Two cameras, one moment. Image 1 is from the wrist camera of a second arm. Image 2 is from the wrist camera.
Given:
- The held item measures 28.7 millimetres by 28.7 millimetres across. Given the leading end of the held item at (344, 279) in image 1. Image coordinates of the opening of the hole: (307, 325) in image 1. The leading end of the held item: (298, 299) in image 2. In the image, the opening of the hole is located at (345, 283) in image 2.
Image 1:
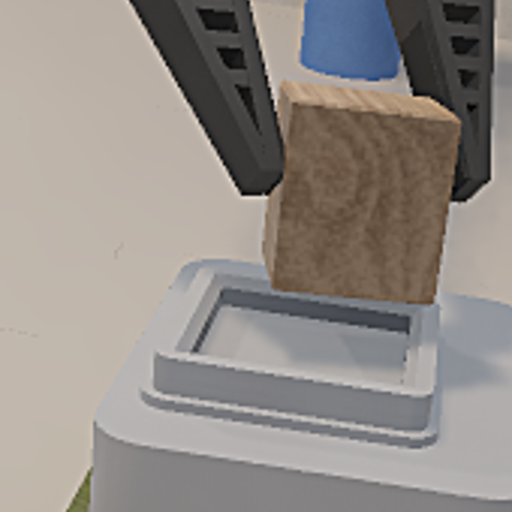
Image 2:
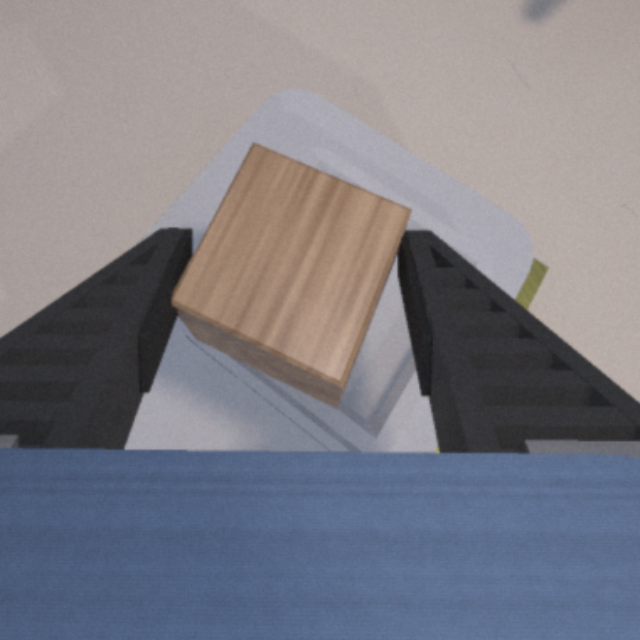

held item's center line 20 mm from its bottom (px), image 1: (357, 170)
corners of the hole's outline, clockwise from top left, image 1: (224, 277), (413, 306), (403, 381), (188, 348)
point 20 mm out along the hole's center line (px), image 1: (321, 218)
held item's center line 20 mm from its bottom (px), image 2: (295, 273)
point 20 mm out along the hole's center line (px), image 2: (354, 246)
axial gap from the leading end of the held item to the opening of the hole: 6.1 mm
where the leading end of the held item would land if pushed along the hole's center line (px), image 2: (297, 309)
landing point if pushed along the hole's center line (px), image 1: (339, 310)
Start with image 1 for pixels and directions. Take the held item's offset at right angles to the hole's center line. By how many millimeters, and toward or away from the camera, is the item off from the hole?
9.7 mm away from the camera.
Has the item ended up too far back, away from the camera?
Yes
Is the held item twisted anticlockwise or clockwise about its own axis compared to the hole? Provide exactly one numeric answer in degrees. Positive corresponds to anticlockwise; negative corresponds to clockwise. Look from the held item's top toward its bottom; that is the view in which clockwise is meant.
10.8
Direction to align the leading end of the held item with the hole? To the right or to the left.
left
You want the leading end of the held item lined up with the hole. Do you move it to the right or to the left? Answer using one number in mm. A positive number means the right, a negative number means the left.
-5.4
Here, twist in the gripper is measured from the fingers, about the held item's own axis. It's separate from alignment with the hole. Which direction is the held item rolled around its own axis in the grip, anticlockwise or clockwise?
clockwise
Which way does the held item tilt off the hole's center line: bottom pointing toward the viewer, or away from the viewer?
toward
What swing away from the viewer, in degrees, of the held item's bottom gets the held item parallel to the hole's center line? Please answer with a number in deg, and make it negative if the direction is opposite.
6.6
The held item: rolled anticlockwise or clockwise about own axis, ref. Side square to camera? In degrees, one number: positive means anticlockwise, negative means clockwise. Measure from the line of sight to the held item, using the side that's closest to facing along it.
8.1
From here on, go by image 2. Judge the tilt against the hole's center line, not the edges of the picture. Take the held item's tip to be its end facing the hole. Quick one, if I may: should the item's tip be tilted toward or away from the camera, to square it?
Toward
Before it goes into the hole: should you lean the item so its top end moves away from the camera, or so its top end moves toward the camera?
away
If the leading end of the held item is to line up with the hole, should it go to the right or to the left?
right
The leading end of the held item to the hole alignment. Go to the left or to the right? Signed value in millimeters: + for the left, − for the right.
-8.5
